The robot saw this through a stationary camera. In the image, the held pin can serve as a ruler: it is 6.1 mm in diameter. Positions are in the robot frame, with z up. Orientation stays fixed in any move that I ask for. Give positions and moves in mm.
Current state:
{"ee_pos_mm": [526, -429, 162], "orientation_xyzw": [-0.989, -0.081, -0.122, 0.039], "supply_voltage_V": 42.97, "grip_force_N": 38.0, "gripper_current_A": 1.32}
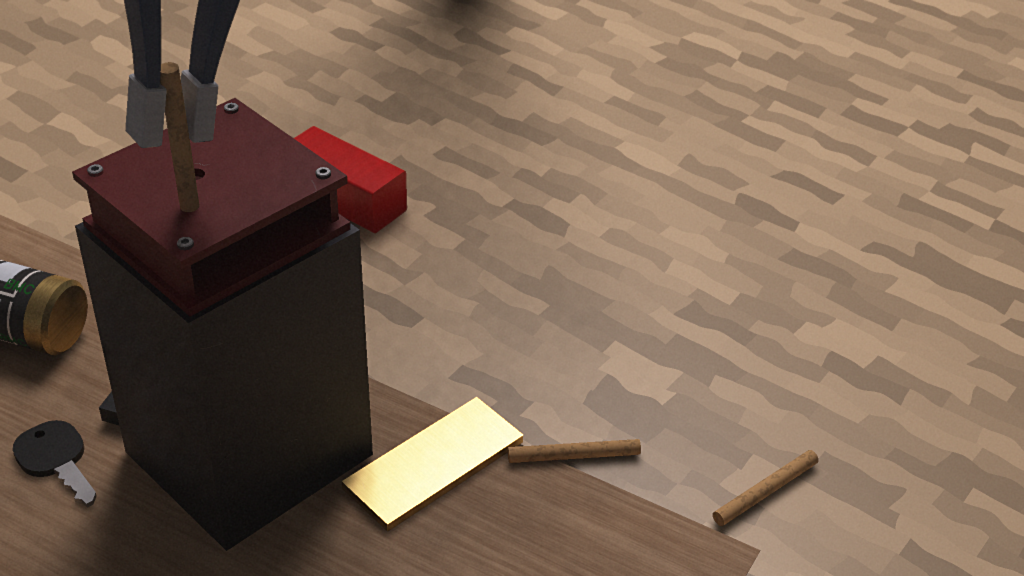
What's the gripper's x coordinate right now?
526

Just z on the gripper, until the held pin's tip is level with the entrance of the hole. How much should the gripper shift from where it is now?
[0, 0, 0]
